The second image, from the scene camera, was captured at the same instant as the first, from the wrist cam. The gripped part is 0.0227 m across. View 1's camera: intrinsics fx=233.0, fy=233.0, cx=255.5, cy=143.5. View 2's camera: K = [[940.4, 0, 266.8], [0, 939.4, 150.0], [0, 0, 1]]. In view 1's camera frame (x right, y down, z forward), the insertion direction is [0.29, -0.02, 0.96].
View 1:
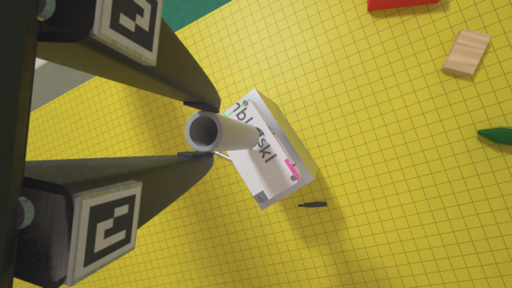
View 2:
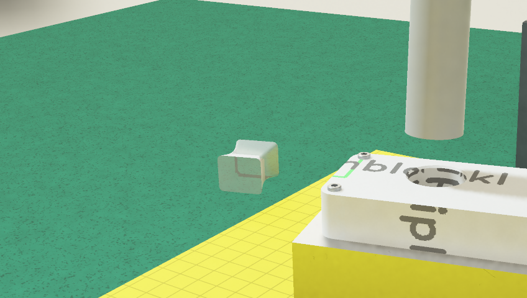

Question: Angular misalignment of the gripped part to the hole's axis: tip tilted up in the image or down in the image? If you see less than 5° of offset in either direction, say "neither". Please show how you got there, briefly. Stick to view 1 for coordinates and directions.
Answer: Tip at (247, 136)
50 mm back along its center line: (228, 134)
If it were straight, that would be at (223, 136)
The difference has a component of 1.7 px up in the image
At about 1.44 px/mm, that's 1.7 / 1.44 = 1.2 mm
Its tail end leans asin(1.2 / 50) = 1° that way, so its tip points down in the image
=> neither
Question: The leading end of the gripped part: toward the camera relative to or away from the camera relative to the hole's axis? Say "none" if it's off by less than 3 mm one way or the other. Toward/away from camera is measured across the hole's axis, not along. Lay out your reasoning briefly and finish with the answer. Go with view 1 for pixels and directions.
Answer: View 1: tip at (247, 136), hole at (253, 139)
View 2: tip at (434, 132), hole at (437, 175)
Let g be the gap along the axis, d the offset away from view 1's camera, and s the offset downward in view 1
s ≈ -1.8 mm
In view 1 it looks 5.7 mm out along the axis: 0.3 g + 0.95 d + 0.01 s = 5.7
In view 2 it looks 17.1 mm out along the axis: 0.94 g - 0.24 d - 0.26 s = 17.1
Solving: g = 17.8 mm, d = 0.4 mm
=> none
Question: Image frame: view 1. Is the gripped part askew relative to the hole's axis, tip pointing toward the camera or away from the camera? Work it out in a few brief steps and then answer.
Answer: Tip at (247, 136)
50 mm back along its center line: (228, 134)
If it were straight, that would be at (223, 136)
The difference has a component of 4.2 px toward the camera
At about 1.32 px/mm, that's 4.2 / 1.32 = 3.2 mm
Its tail end leans asin(3.2 / 50) = 4° that way, so its tip points away from the camera
=> away
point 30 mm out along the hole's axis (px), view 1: (242, 138)
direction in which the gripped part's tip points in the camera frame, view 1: [0.23, 0.00, 0.97]
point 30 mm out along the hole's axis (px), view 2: (438, 103)
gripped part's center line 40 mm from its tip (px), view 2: (439, 30)
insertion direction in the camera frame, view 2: [0.04, 0.94, 0.33]
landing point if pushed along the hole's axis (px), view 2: (433, 174)
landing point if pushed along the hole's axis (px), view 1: (253, 137)
